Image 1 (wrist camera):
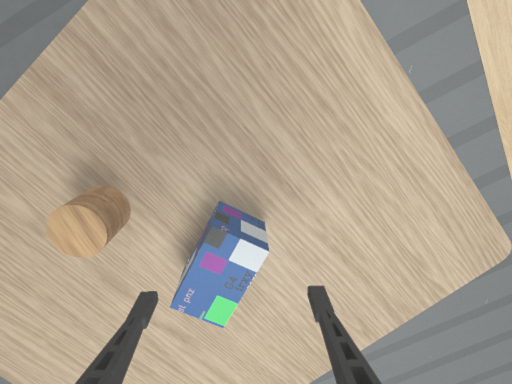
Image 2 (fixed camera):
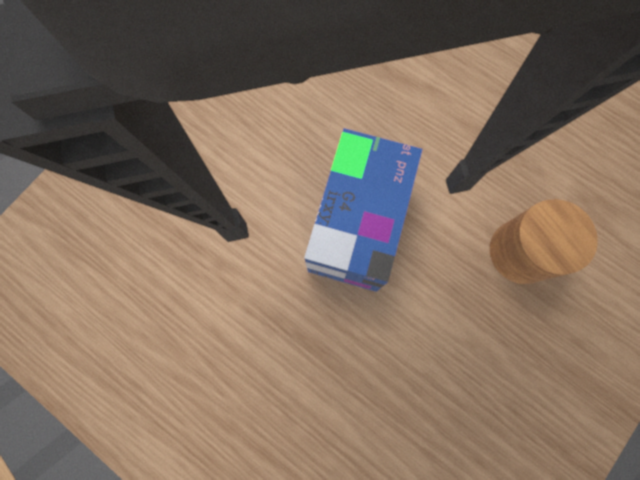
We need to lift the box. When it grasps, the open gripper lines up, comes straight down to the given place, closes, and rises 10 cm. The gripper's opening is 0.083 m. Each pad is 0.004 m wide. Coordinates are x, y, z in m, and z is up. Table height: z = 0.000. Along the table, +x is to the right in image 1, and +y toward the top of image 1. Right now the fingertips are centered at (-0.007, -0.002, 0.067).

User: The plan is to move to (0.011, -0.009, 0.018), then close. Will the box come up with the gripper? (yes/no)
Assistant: no

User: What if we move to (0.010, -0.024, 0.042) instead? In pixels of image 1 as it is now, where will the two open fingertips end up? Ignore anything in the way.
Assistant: (197, 297) and (321, 293)

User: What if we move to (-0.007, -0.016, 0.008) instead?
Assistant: (182, 260) and (290, 257)

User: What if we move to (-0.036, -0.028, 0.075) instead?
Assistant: (105, 346) and (255, 340)
